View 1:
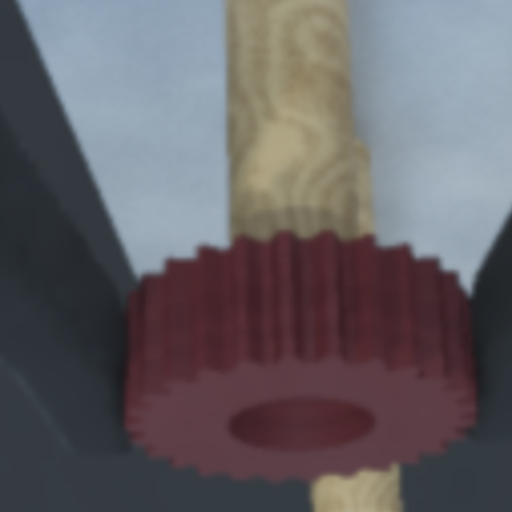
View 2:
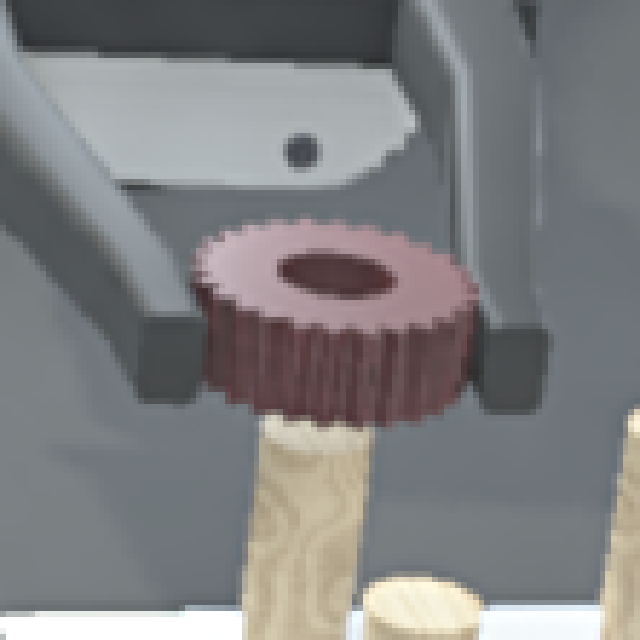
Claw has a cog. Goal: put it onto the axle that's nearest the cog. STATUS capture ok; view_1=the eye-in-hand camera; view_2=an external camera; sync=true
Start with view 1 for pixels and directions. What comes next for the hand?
It's lined up and straight, so push it straight on.
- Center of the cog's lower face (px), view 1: x=297, y=308
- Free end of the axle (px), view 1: x=294, y=238
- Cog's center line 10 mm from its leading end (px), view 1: x=300, y=409
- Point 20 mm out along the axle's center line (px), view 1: x=301, y=436
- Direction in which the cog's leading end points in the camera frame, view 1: [-0.04, -0.93, 0.36]
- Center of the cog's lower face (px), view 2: x=324, y=370
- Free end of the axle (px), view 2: x=317, y=431
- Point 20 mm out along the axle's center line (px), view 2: x=336, y=265
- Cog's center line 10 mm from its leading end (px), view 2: x=334, y=287
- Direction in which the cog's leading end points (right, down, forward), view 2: [-0.10, 0.89, 0.45]
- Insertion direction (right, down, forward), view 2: [-0.10, 0.89, 0.44]
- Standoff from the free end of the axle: 7.4 mm
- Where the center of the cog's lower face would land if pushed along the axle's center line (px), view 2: x=317, y=431
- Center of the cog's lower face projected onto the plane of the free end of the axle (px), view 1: x=294, y=238
